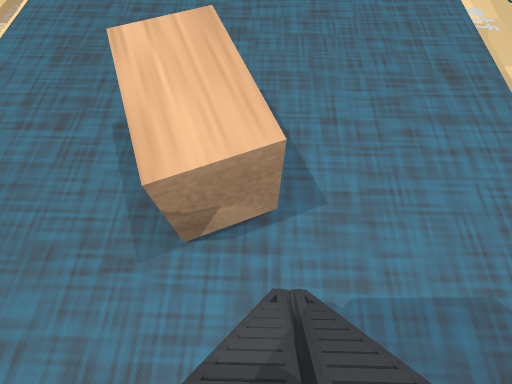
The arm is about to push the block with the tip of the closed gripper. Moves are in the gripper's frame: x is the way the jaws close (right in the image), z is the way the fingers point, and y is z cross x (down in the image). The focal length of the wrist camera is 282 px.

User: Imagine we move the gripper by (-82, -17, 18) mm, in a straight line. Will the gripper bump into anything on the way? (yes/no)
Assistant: no

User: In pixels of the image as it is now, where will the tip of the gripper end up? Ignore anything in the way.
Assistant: (80, 228)

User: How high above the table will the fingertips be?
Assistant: 37 mm

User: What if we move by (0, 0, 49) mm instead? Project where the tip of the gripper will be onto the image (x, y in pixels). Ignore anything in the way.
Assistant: (280, 236)

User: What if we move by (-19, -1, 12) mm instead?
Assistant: (237, 277)

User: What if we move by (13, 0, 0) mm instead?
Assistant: (324, 302)

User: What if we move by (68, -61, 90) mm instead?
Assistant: (397, 109)
